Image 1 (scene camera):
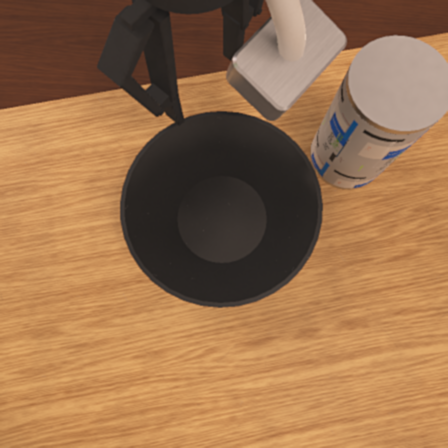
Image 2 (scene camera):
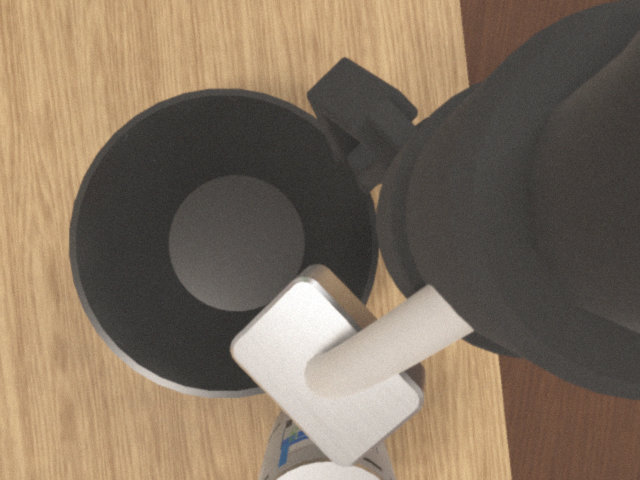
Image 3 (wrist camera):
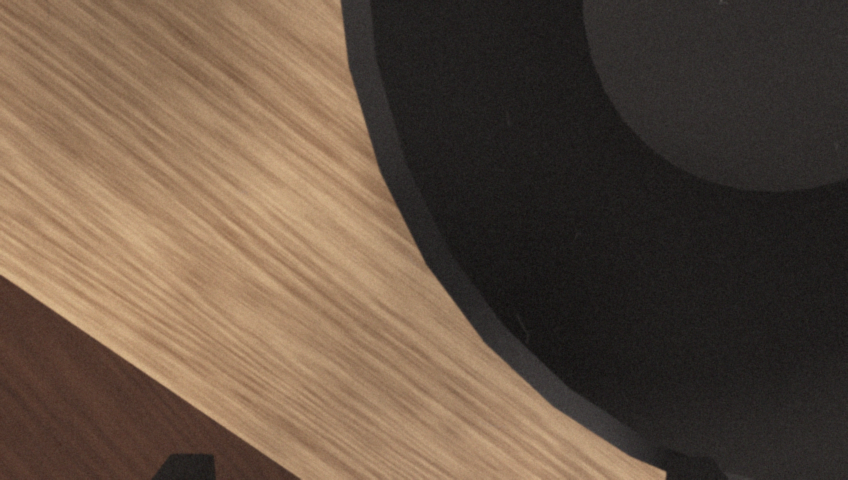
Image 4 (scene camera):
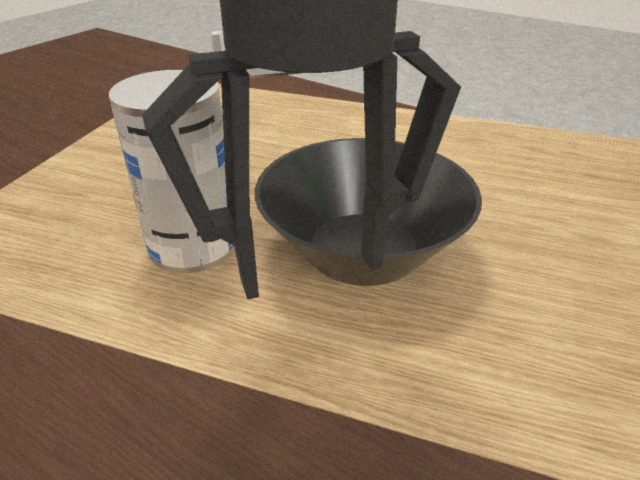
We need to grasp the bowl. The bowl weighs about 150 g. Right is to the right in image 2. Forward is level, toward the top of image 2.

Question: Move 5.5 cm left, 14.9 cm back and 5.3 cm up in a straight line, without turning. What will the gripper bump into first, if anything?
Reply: The can
